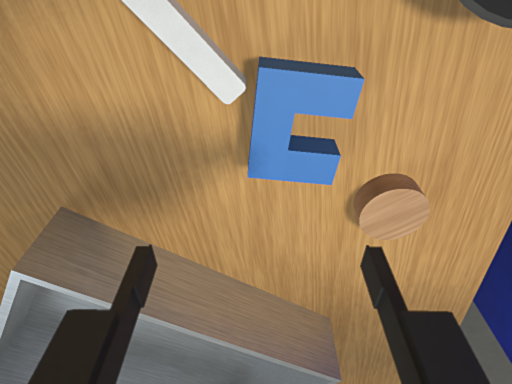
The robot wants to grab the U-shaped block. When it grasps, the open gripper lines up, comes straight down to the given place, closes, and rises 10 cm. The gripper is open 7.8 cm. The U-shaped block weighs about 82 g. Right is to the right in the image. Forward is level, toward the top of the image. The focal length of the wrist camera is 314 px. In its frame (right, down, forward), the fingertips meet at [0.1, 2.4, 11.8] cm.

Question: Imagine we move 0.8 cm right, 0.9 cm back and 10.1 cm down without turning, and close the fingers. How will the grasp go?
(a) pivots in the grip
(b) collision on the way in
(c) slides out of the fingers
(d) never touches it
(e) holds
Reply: d

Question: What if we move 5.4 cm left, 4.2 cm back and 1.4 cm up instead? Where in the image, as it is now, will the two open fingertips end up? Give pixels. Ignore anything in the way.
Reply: [38, 347] and [222, 348]

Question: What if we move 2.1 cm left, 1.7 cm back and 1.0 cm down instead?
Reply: [120, 264] and [300, 264]

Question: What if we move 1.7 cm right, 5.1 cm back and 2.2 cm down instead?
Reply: [216, 288] and [364, 289]

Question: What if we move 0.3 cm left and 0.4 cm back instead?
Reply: [148, 261] and [351, 262]
